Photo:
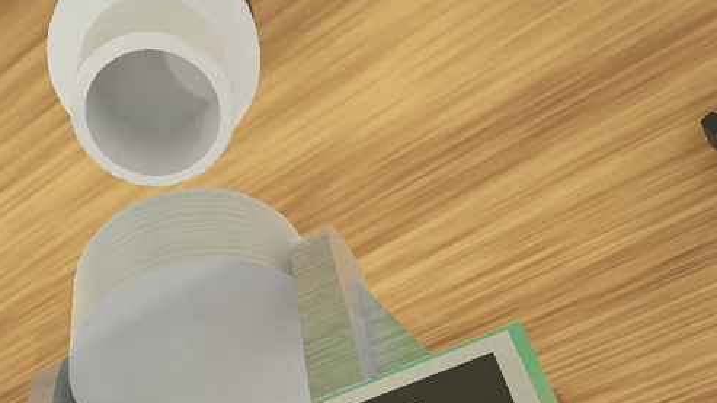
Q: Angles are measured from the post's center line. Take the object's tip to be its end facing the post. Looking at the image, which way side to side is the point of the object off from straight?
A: Left

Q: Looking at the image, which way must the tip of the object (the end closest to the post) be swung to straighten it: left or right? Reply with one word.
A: right

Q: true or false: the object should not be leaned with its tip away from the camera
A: true

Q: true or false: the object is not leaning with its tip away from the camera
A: false

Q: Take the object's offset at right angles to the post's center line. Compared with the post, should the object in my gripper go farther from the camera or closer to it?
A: It should go closer to the camera.

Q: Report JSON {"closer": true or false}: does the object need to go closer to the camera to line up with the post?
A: {"closer": true}

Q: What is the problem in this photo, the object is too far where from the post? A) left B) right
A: B
